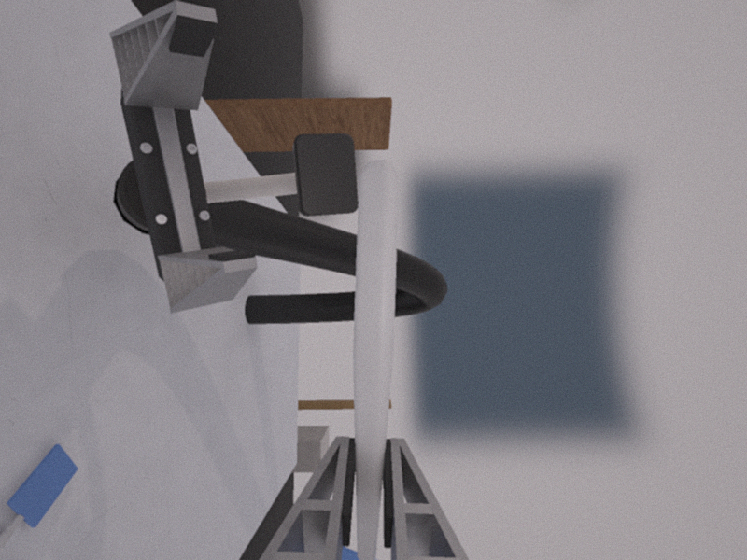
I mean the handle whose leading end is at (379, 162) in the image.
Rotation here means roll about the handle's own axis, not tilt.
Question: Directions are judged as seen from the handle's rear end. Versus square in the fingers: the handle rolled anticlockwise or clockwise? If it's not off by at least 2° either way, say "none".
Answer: anticlockwise

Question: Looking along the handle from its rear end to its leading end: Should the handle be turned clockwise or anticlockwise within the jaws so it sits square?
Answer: clockwise
